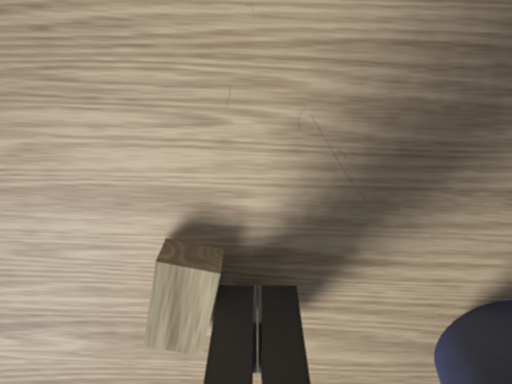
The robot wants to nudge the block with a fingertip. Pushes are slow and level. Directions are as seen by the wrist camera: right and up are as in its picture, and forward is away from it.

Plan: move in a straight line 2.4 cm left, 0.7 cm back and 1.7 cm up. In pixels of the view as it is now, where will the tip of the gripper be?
[193, 268]

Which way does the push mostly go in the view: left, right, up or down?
left

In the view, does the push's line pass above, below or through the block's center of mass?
Above it

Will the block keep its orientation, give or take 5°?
No.

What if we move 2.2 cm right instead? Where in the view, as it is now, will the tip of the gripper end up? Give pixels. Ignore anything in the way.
[313, 309]
